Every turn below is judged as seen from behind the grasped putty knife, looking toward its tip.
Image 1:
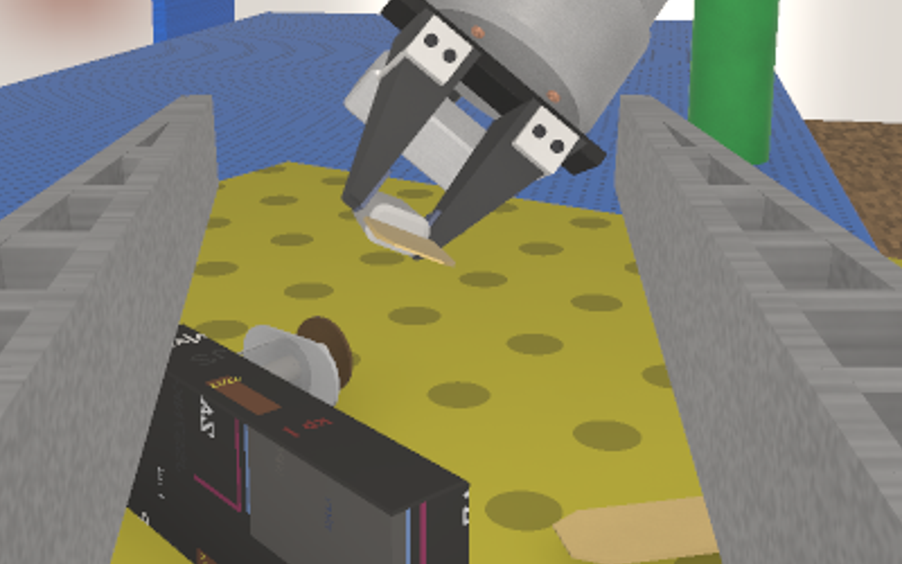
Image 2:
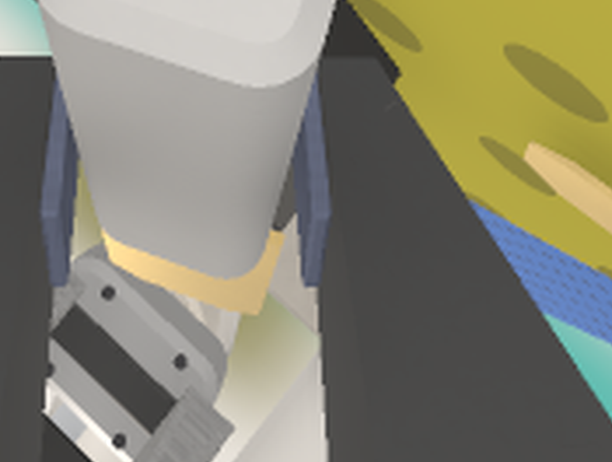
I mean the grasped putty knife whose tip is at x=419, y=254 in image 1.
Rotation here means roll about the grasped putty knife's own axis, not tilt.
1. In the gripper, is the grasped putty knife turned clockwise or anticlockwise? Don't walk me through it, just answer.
Clockwise
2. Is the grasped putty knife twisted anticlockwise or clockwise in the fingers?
Clockwise
